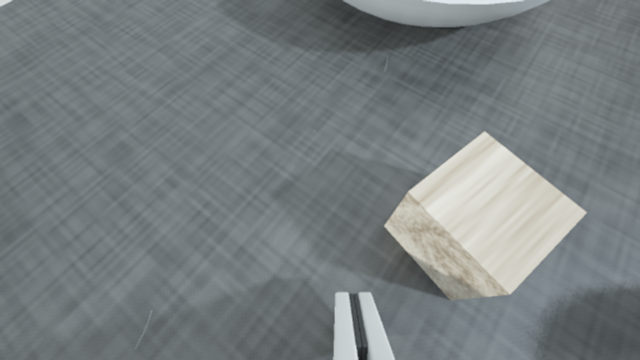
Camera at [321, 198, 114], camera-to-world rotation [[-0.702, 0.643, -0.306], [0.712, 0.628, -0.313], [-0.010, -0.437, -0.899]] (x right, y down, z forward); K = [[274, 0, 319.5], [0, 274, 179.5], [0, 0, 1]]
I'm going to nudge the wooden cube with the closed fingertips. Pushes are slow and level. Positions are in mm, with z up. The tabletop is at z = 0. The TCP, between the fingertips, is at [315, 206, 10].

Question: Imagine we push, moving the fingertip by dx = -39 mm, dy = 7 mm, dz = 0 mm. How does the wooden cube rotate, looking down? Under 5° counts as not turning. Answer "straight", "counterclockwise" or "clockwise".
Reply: straight
